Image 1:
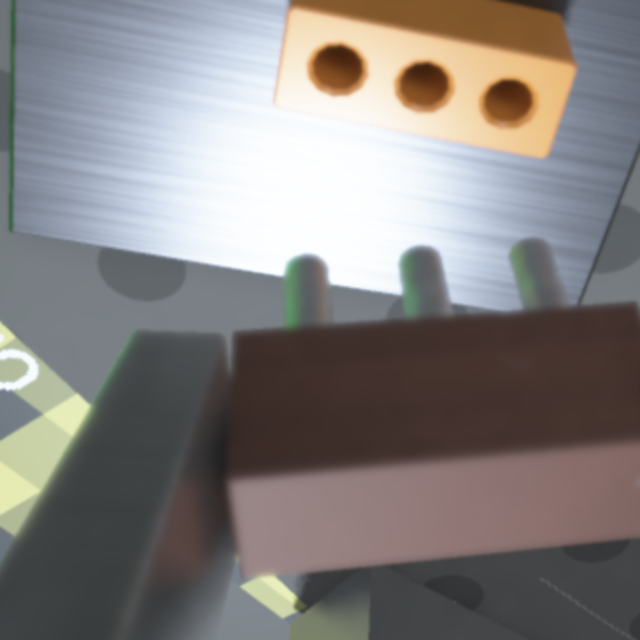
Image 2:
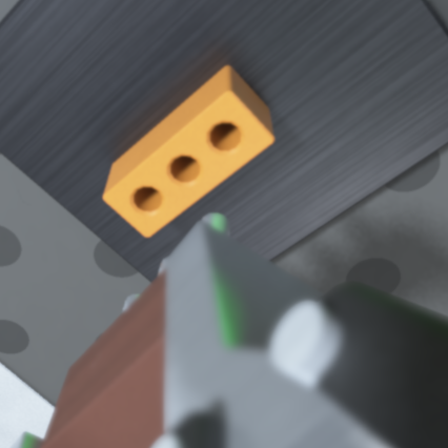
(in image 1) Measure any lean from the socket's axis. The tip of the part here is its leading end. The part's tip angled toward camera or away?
toward

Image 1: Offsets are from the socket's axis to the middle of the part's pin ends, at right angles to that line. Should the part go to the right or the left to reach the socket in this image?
The right

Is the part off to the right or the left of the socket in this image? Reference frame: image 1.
The left

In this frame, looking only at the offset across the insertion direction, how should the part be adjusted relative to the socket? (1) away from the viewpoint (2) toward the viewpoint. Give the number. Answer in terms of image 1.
2

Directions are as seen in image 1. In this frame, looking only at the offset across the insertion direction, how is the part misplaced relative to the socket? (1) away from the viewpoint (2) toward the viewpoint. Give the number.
1

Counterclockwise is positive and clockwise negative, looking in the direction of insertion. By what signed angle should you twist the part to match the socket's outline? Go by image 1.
-12°

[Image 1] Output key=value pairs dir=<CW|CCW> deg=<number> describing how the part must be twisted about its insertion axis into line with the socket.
dir=CW deg=12

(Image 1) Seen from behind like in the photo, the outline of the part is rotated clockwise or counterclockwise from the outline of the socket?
counterclockwise

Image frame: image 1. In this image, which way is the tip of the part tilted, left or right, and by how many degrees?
Left, 6 degrees

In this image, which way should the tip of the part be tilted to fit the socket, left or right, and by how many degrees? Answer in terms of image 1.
Right, 6 degrees
